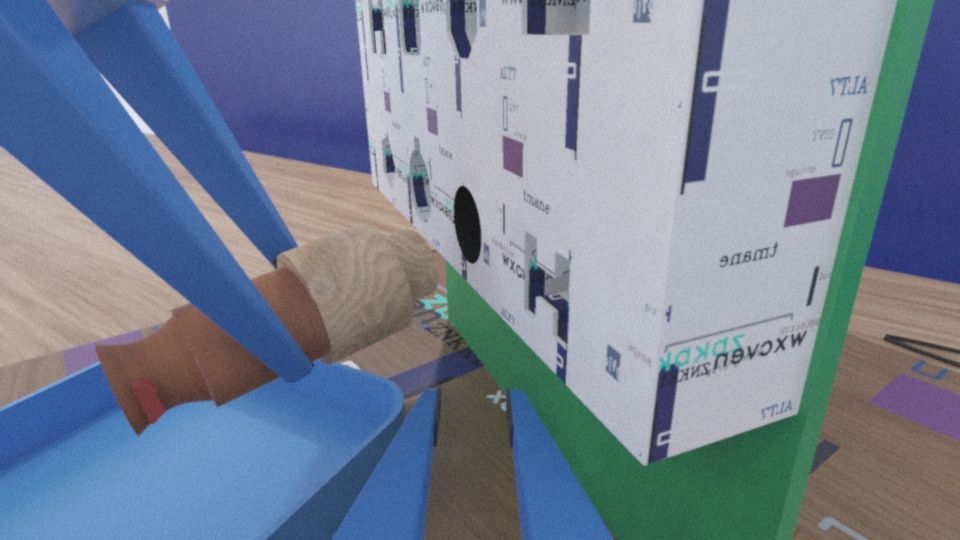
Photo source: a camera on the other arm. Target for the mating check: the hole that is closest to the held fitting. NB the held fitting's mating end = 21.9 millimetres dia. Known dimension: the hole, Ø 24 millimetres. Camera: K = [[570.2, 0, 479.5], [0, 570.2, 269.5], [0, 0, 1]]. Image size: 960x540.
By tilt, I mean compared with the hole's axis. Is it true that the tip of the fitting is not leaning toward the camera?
Yes
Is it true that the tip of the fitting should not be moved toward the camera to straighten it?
No
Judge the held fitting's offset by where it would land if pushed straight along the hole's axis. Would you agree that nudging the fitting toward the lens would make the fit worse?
No
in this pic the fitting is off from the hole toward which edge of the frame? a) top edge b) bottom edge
b
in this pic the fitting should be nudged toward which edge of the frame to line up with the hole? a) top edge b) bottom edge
a
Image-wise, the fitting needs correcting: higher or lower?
Higher
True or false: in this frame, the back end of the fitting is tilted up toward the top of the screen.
False
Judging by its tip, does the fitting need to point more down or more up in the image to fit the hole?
down
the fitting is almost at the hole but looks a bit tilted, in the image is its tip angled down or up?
its tip is angled up.
